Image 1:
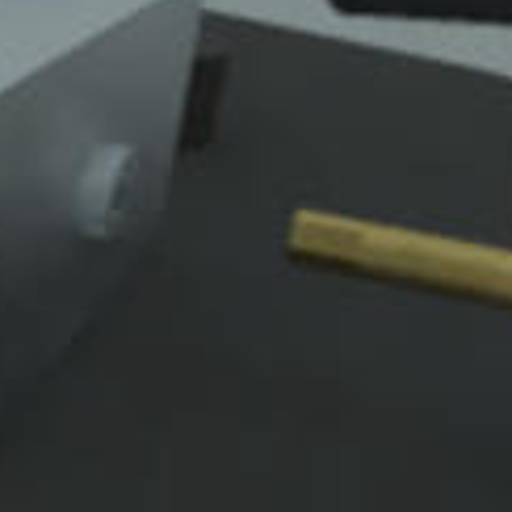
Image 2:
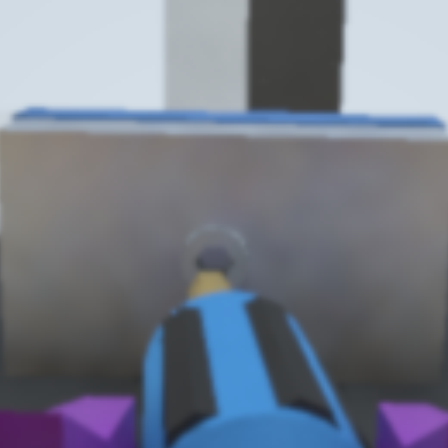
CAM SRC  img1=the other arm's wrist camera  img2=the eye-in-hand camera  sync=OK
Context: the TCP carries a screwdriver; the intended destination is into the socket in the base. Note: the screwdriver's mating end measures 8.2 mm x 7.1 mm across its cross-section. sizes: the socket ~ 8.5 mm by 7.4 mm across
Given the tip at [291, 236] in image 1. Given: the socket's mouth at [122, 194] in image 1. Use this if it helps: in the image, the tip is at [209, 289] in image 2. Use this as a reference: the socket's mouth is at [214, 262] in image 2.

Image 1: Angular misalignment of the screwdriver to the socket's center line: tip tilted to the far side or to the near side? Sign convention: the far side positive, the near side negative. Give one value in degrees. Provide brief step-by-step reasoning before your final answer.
If it were straight, the screwdriver would be seen about 84° from end-on
It's seen about 88° from end-on
Its rear end leans 88 - 84 = 4° to the far side, so its tip points to the near side
Answer: -4

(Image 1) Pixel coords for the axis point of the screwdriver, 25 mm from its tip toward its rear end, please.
[466, 272]

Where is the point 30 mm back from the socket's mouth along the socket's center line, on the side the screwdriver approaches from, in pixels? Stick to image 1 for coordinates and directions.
[314, 248]

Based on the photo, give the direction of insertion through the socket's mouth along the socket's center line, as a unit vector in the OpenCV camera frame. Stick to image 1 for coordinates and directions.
[-0.92, -0.26, 0.29]

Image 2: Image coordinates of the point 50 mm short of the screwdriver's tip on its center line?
[225, 360]

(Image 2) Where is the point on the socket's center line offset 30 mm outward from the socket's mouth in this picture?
[207, 298]

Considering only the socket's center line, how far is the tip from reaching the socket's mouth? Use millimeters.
26.4 mm

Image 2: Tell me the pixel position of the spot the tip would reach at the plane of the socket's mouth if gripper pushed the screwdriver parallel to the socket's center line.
[215, 259]

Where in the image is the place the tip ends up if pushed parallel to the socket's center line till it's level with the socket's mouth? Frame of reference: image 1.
[123, 189]
